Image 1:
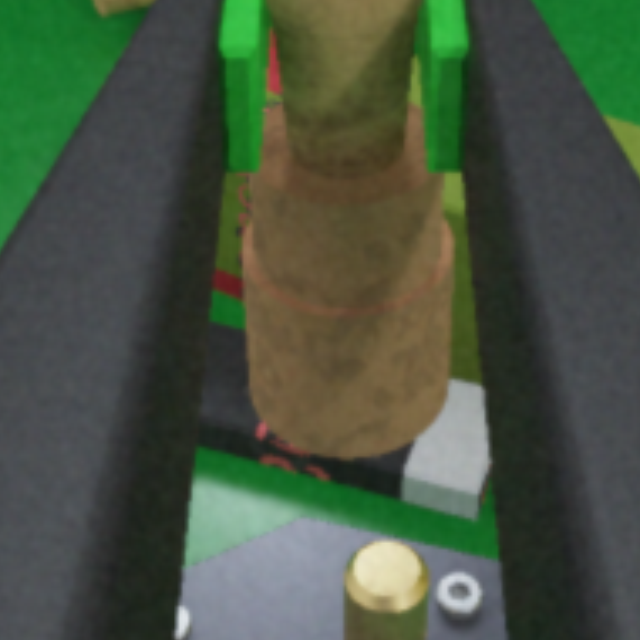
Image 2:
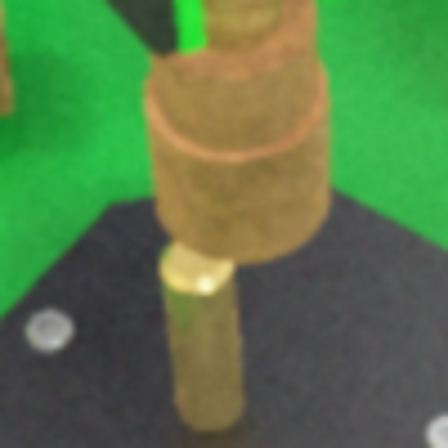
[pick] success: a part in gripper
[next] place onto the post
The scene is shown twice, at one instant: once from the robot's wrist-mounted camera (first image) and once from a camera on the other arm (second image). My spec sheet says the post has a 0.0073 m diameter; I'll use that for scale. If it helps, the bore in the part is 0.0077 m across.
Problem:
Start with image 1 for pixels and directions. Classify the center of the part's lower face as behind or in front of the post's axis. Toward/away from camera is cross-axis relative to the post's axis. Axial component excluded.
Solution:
Behind
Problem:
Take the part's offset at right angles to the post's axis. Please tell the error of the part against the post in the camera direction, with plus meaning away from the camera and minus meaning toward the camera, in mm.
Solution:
+6.0 mm
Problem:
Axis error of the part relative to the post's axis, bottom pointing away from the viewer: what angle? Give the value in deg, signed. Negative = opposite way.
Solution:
1
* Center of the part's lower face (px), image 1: (349, 383)
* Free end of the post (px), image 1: (387, 568)
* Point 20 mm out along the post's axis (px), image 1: (391, 394)
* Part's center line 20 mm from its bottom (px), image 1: (347, 192)
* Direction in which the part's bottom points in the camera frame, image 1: [0.01, 0.85, 0.52]
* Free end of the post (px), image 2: (196, 258)
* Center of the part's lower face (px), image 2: (242, 196)
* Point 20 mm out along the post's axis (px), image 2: (183, 132)
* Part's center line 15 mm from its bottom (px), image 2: (236, 90)
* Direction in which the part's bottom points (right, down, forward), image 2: [0.06, 0.61, 0.79]
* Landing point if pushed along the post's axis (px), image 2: (249, 290)
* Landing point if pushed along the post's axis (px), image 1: (348, 511)
